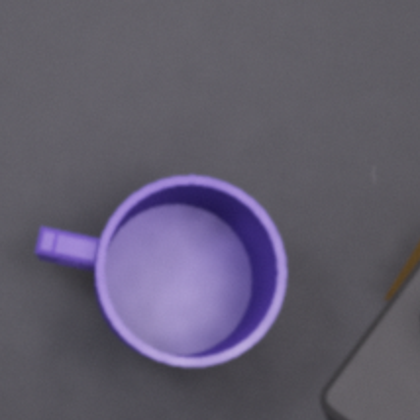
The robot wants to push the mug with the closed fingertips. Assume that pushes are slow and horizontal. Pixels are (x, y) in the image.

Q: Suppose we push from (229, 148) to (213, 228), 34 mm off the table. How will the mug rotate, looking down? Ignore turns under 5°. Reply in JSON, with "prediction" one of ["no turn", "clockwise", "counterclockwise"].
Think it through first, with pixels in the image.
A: In the image, it goes mostly down.
The center of mass is at (169, 273).
The push's line passes right of the center of mass.
Pushing down, right of the center of mass, turns it clockwise.
Answer: {"prediction": "clockwise"}
